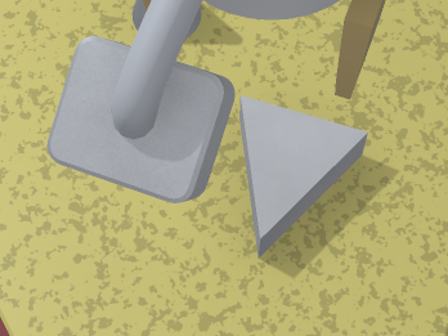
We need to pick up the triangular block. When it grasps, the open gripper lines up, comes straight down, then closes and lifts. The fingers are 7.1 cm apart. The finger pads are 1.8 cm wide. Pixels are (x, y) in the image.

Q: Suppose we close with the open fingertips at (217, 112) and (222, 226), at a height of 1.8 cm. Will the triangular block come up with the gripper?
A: No
